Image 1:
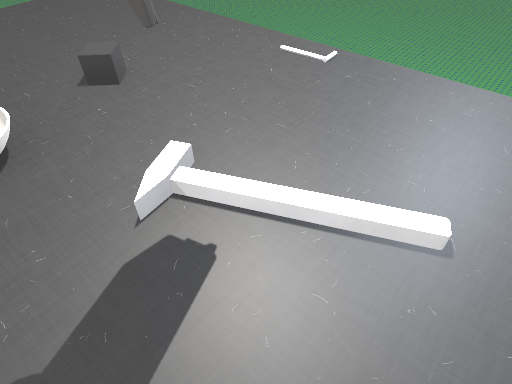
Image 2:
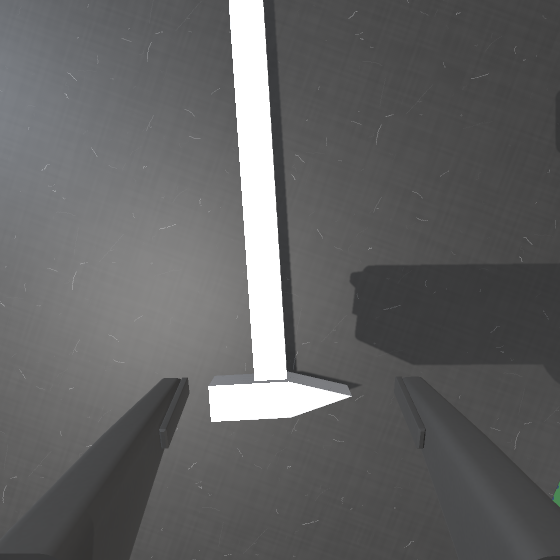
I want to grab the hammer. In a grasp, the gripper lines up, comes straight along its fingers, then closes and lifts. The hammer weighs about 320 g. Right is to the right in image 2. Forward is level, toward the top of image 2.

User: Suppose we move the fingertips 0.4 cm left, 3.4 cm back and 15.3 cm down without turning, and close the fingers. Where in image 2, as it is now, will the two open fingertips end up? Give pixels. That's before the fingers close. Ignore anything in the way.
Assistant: (239, 364) and (329, 363)

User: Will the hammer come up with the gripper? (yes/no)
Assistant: yes
